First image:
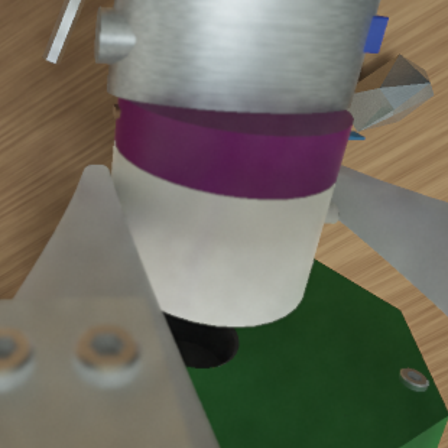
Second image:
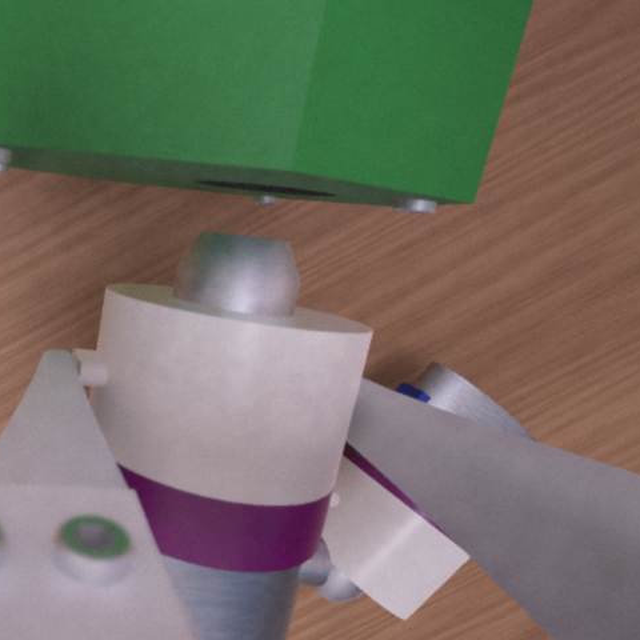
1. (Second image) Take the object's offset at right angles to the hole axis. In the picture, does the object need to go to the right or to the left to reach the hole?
It needs to go to the right.
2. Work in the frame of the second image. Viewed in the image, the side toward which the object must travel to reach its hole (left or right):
Right
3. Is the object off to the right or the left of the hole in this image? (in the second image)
The left
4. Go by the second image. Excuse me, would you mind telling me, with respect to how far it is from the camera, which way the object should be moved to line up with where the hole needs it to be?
Nearer the camera
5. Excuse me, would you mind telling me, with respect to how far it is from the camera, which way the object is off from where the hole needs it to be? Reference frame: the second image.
Too far from the camera
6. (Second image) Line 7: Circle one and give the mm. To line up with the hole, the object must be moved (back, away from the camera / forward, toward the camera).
Forward, toward the camera, 2.1 mm
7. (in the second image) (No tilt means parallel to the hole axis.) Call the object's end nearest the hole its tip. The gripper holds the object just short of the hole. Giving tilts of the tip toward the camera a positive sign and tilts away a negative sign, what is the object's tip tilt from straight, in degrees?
-3.1°
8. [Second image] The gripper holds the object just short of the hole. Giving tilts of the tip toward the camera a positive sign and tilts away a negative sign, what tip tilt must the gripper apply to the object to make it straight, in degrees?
+3.1°
